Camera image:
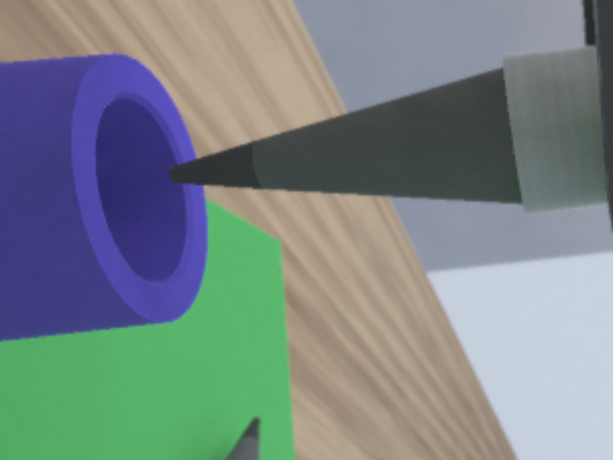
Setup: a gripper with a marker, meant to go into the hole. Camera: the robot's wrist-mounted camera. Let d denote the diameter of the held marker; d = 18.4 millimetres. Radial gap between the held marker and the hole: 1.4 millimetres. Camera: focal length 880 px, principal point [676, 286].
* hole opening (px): [149, 190]
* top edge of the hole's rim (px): [131, 97]
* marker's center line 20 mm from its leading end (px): [358, 154]
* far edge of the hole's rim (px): [188, 186]
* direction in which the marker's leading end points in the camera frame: [-0.98, 0.14, -0.13]
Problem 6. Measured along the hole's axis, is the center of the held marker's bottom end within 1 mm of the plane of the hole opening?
no
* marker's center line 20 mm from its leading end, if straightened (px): [358, 157]
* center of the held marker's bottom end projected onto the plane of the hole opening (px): [127, 179]
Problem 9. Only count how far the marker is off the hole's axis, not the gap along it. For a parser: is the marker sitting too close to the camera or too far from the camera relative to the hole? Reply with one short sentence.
It is too close to the camera.
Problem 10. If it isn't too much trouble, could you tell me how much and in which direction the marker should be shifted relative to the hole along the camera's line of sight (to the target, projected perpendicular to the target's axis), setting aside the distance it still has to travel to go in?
4.6 mm away from the camera
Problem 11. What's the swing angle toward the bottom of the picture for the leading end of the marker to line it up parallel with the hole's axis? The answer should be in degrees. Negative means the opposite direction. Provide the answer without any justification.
-1
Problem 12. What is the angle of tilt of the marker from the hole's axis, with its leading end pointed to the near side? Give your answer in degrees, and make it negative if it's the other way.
1
